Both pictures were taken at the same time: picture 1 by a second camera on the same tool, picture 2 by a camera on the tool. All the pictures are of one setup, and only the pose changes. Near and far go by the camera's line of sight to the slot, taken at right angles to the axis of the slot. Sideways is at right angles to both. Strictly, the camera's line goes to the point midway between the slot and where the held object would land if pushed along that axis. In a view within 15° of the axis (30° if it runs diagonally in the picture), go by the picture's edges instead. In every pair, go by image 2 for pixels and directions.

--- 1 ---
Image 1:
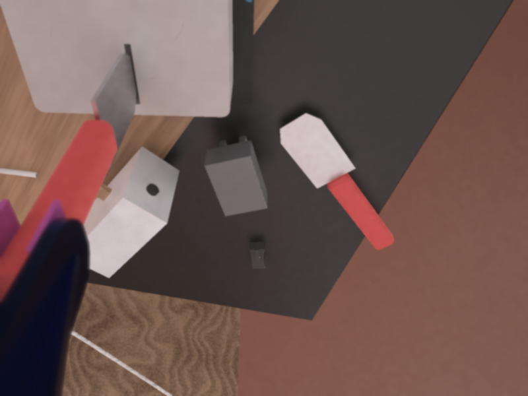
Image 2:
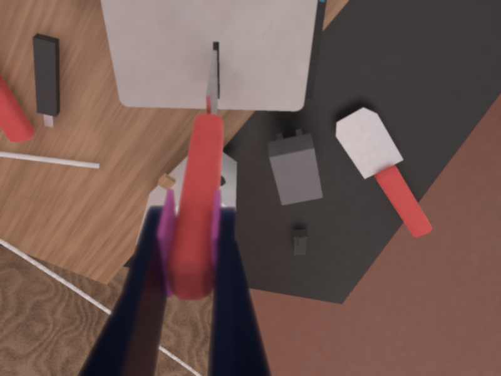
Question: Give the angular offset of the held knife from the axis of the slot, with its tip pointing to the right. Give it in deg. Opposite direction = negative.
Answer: 0
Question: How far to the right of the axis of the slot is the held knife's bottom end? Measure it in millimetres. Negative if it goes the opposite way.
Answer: 0
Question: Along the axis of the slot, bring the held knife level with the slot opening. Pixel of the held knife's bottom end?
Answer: [216, 71]

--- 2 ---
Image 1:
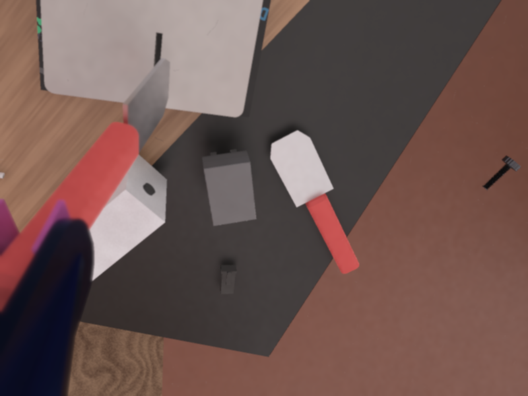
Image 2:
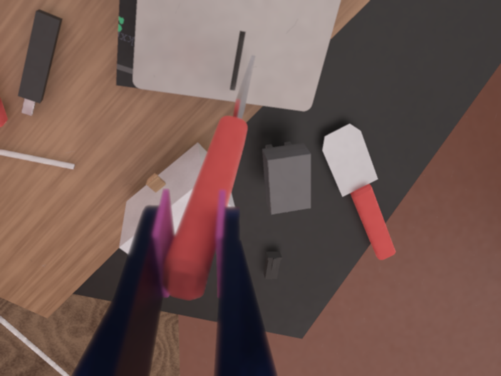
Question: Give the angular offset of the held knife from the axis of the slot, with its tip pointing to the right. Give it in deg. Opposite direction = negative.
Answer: 19
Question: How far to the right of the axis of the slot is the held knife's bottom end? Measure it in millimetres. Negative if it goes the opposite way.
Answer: 2
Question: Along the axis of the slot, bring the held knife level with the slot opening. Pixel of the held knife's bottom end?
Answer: [247, 71]
